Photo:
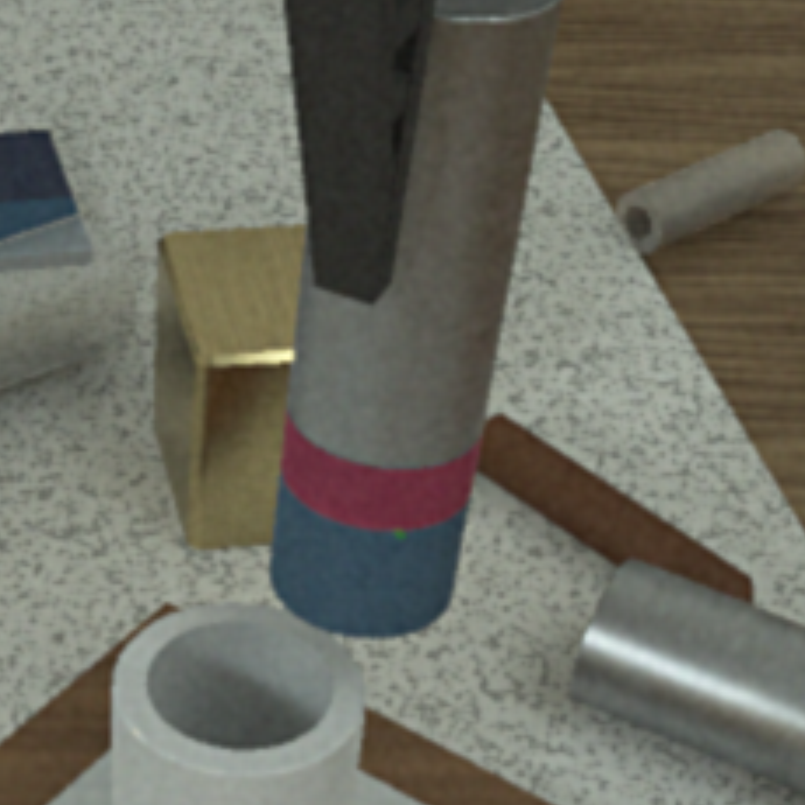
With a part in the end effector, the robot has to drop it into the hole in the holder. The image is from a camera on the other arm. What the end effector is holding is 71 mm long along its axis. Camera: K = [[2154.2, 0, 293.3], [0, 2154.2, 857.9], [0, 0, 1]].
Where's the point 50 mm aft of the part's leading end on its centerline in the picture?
(420, 172)

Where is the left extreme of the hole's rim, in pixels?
(146, 675)

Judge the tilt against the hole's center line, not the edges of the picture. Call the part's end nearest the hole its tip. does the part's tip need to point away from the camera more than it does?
yes

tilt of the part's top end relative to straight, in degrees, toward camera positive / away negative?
-3°

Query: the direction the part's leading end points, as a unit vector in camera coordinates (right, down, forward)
[-0.09, 0.70, 0.70]

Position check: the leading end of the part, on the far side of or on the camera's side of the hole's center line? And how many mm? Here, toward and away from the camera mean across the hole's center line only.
Far side, 6.4 mm

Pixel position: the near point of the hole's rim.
(232, 749)

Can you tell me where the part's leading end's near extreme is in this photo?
(357, 641)

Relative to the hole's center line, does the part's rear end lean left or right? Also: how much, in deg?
Right, 1°

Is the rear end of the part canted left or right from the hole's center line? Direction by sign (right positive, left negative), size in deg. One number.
1

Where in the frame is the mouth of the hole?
(240, 684)

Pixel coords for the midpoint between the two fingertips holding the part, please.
(406, 221)

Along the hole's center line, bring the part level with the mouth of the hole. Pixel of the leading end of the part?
(352, 656)

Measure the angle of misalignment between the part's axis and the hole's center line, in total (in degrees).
3°
